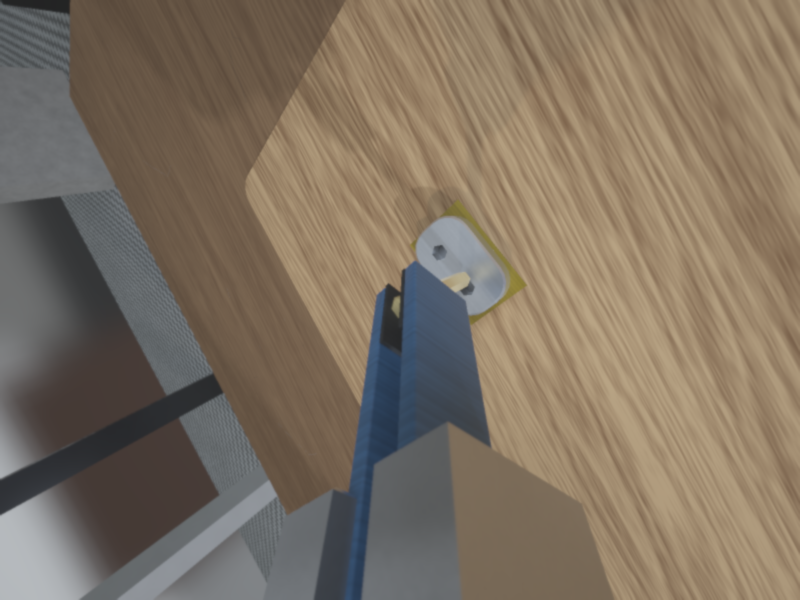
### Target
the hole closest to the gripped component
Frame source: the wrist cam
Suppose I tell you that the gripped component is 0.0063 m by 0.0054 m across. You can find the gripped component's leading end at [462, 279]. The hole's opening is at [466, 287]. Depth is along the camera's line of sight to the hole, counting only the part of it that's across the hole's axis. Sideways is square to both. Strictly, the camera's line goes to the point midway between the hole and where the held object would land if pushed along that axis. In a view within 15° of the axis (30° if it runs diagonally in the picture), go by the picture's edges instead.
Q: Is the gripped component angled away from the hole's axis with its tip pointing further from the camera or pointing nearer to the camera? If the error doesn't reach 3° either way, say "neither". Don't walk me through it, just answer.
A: neither

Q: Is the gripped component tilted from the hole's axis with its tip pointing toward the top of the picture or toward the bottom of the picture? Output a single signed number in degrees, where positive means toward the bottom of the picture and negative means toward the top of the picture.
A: 0
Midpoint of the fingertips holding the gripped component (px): [421, 296]
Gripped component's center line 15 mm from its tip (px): [449, 285]
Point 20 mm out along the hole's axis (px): [449, 297]
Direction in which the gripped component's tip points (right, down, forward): [0.45, -0.19, 0.87]
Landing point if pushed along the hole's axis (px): [465, 277]
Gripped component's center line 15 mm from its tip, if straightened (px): [449, 285]
